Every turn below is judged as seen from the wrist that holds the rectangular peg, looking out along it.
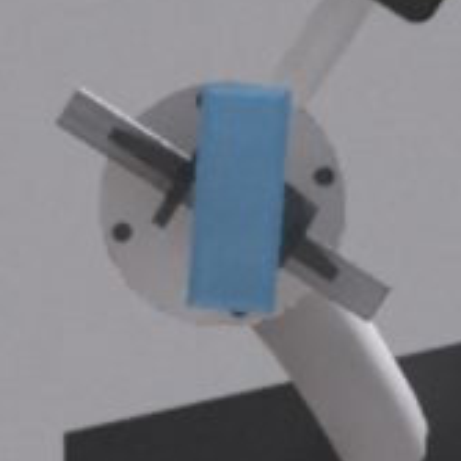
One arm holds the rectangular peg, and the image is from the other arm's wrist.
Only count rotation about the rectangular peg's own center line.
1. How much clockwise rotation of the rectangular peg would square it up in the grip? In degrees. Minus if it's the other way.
-29
